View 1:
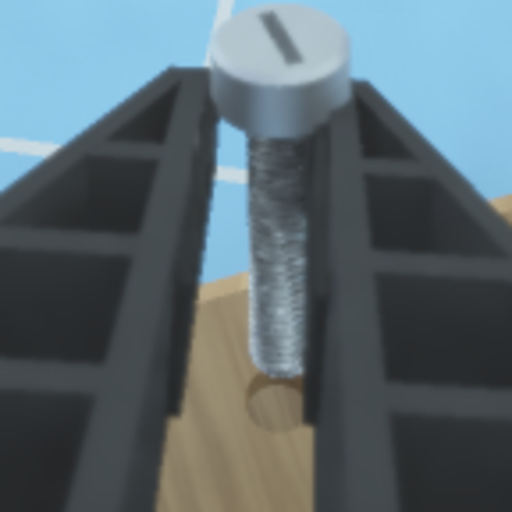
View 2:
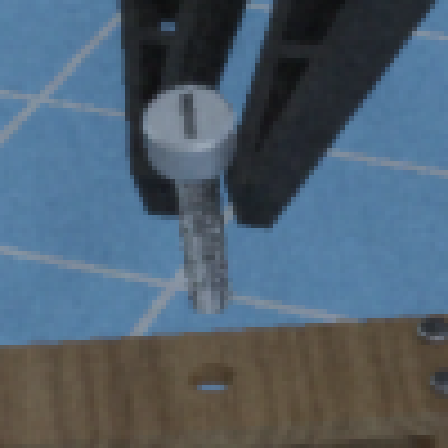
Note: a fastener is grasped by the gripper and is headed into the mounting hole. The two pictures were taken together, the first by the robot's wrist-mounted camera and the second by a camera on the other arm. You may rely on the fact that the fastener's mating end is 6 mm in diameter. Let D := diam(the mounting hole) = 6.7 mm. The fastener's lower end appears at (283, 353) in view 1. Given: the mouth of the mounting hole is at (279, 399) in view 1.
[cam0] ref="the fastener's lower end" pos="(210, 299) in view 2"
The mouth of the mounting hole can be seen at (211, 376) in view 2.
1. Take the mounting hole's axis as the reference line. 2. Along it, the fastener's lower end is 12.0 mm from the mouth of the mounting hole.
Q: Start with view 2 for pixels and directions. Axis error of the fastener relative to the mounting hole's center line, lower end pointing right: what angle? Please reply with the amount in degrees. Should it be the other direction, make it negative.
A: 2
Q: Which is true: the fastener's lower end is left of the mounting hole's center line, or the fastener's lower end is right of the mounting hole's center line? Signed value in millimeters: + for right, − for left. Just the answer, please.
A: 0.6
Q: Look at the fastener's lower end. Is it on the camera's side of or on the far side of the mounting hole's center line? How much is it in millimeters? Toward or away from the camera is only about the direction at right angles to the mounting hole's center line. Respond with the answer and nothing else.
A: 1.5 mm to the far side
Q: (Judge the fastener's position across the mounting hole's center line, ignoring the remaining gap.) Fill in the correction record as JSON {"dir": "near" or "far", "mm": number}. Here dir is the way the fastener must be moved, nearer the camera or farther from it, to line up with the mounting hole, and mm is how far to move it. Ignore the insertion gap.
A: {"dir": "near", "mm": 1.5}
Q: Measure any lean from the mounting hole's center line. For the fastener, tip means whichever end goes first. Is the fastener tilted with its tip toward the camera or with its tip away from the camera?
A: It's tilted 16° with its tip away from the camera.
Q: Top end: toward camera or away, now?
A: toward
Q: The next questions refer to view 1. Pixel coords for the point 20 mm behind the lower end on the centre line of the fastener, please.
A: (281, 180)
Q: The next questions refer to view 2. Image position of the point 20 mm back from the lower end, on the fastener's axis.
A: (198, 198)
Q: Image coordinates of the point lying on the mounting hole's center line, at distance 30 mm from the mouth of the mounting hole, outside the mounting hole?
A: (199, 191)
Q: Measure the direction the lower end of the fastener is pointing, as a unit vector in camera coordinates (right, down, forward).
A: [0.01, 0.50, 0.87]
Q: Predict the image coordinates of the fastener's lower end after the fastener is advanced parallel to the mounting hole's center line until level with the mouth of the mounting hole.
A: (214, 370)
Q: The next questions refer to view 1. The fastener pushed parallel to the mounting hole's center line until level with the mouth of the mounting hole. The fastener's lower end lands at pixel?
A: (278, 415)
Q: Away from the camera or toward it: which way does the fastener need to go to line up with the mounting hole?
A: away
